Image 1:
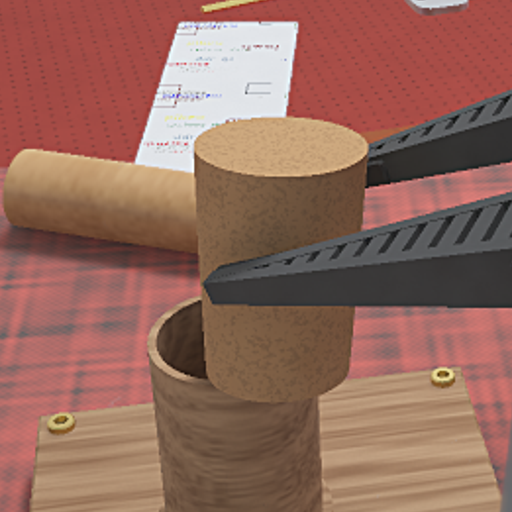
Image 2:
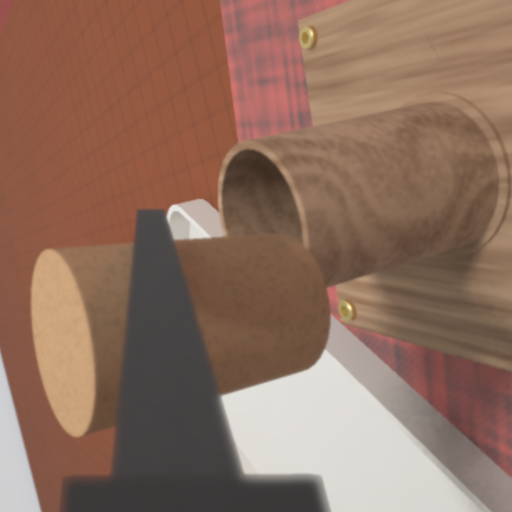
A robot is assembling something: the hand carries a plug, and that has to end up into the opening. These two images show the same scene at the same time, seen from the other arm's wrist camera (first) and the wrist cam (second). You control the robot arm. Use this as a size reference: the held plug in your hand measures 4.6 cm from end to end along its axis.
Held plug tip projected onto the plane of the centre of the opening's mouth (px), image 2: [292, 299]
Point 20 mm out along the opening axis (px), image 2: [170, 245]
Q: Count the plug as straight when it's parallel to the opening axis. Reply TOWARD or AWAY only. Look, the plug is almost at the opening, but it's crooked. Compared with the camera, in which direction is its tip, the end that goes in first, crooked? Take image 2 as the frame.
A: AWAY
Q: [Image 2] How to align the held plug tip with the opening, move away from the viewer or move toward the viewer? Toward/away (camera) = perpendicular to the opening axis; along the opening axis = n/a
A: Away
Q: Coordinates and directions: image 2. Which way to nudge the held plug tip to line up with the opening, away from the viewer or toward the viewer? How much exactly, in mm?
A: Away, 4.1 mm
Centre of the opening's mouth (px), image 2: [258, 222]
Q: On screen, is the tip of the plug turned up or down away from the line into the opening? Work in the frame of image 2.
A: down
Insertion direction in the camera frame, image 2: [0.91, -0.24, 0.34]
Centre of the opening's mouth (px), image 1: [232, 334]
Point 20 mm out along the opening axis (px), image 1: [226, 251]
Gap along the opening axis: 2.1 mm
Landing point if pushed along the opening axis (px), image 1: [279, 375]
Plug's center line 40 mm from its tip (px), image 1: [281, 175]
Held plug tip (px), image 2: [283, 302]
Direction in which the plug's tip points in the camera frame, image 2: [0.90, -0.12, 0.42]
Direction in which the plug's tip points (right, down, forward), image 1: [-0.08, 0.94, 0.34]
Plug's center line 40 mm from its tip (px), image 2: [92, 336]
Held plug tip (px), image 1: [278, 366]
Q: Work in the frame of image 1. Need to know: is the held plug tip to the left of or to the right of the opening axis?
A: Right
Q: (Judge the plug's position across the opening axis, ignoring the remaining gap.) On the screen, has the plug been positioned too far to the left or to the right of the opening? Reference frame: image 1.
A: It has been positioned too far to the right.
